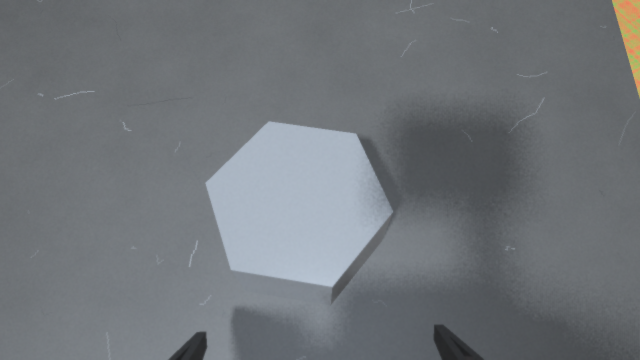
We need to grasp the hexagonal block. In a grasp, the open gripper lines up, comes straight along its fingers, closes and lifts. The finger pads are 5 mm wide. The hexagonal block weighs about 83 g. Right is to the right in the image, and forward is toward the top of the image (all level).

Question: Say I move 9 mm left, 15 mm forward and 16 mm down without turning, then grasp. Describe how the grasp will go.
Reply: A finger catches its edge, and pushes it aside.
